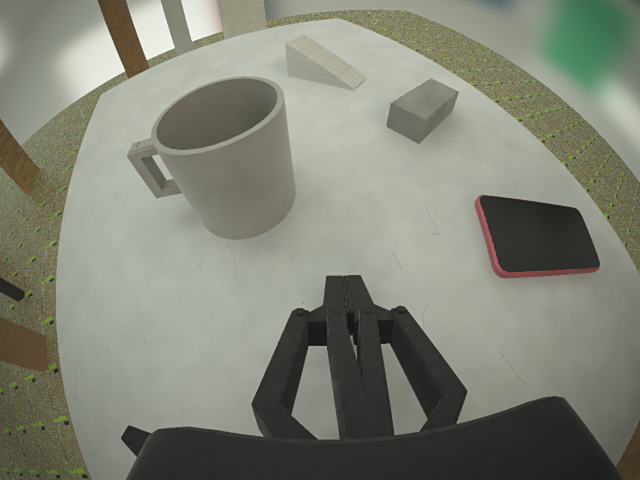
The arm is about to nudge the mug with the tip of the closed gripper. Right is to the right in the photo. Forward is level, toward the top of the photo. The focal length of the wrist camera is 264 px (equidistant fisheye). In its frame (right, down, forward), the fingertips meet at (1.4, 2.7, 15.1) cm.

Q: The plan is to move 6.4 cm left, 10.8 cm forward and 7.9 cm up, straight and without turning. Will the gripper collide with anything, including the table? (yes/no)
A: yes

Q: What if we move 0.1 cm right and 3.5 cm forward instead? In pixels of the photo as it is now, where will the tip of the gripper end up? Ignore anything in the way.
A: (342, 234)

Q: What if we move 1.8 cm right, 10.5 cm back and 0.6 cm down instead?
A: (377, 463)

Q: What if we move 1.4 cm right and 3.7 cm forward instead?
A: (362, 231)
